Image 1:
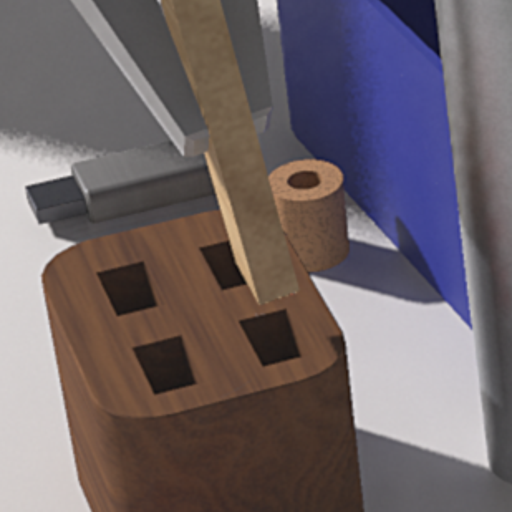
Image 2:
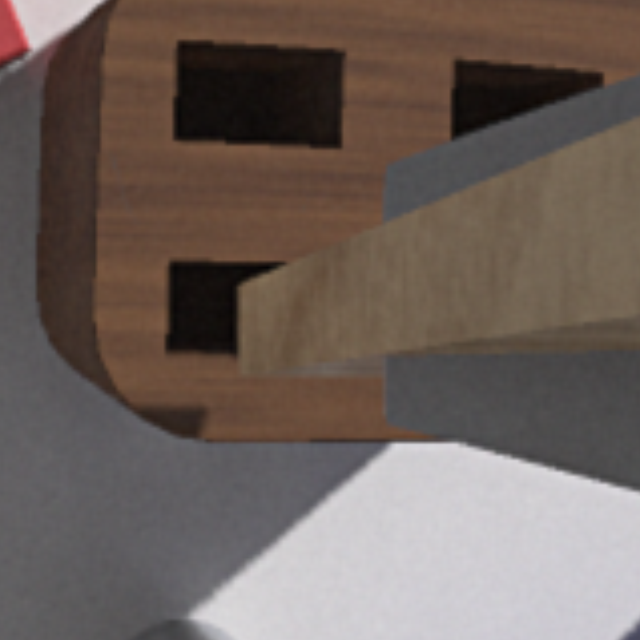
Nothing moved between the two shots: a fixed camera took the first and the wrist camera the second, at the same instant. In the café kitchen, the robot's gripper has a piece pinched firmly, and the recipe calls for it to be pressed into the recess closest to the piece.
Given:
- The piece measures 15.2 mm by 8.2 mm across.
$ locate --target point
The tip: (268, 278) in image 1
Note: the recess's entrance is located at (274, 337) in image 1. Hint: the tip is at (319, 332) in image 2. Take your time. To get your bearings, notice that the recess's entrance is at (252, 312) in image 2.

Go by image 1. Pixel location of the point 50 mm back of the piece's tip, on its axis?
(209, 69)
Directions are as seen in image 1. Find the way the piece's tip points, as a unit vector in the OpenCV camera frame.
[0.10, 0.75, 0.65]
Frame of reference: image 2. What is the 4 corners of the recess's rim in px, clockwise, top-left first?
(168, 259), (337, 264), (333, 364), (165, 362)
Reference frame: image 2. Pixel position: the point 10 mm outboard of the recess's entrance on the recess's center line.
(278, 319)
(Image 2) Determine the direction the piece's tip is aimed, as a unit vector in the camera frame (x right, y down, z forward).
[-0.27, 0.00, 0.96]
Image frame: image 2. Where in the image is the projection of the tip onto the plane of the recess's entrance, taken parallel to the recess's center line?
(286, 323)
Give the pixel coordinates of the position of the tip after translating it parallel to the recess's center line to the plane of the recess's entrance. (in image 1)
(274, 326)
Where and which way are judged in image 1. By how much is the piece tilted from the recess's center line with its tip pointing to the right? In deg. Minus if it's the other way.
6.7
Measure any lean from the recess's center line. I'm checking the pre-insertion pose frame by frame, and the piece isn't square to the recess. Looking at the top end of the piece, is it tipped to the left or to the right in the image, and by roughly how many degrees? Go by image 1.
To the left, about 6.7°
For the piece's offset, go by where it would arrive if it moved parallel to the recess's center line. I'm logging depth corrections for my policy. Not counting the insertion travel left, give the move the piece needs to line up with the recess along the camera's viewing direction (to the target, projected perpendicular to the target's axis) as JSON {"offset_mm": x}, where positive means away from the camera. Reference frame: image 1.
{"offset_mm": -3.7}
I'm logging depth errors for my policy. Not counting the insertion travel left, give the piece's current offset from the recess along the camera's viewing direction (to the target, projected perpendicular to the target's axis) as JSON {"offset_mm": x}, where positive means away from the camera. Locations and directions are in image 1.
{"offset_mm": 3.7}
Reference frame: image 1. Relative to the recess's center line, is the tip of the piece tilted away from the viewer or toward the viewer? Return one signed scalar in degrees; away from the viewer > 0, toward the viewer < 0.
3.5
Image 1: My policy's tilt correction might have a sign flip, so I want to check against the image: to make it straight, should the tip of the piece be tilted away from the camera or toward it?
The tip should be tilted toward the camera.
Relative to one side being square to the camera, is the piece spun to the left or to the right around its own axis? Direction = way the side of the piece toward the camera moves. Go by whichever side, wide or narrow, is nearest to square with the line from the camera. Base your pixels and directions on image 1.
right
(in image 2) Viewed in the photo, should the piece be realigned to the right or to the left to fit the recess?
Left
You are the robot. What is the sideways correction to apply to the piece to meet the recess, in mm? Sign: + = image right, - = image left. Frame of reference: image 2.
-3.5 mm
